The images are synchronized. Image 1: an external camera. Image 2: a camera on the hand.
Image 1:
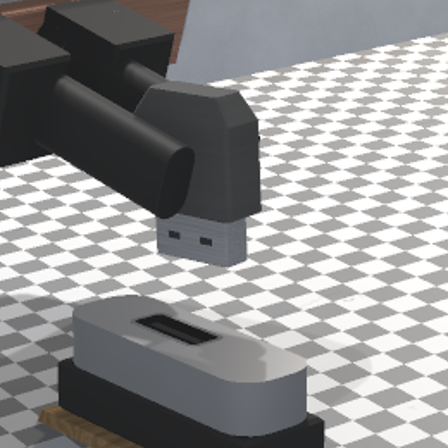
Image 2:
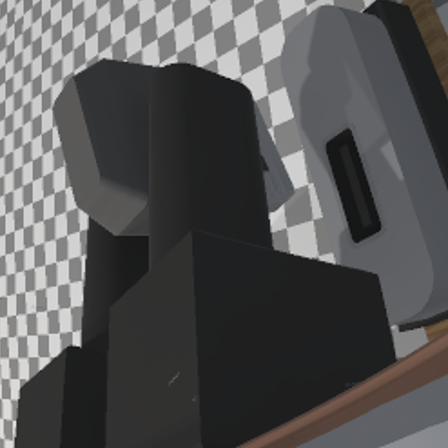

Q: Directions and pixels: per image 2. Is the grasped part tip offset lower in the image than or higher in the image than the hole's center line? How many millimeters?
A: 5 mm higher
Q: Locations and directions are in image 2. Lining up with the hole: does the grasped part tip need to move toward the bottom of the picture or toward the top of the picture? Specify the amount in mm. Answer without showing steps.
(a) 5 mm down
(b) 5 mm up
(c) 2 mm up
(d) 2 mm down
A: a
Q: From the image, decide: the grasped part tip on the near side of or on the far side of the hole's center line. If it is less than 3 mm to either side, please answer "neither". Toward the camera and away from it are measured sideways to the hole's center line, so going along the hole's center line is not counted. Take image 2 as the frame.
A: Far side
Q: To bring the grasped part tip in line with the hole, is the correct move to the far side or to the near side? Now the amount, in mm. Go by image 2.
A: 5 mm to the near side
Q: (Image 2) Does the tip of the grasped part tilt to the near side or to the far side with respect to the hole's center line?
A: Far side
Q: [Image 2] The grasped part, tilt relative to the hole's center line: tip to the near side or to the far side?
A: Far side
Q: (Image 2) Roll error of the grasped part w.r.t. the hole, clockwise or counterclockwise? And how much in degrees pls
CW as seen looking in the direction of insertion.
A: 9.7 degrees counterclockwise
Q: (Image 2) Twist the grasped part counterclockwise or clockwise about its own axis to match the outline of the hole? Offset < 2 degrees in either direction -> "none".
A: Clockwise
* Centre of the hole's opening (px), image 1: [176, 329]
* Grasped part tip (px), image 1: [202, 256]
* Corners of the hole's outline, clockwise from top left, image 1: [132, 321], [160, 313], [220, 337], [192, 345]
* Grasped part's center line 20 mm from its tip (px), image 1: [197, 169]
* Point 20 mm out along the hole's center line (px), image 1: [175, 245]
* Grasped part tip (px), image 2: [263, 154]
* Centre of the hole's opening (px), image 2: [352, 185]
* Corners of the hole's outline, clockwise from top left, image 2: [323, 144], [350, 125], [383, 229], [353, 245]
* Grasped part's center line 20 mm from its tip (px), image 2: [173, 149]
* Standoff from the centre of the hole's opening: 19 mm
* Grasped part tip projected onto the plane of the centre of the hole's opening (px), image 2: [335, 158]
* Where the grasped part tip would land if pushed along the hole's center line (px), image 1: [202, 334]
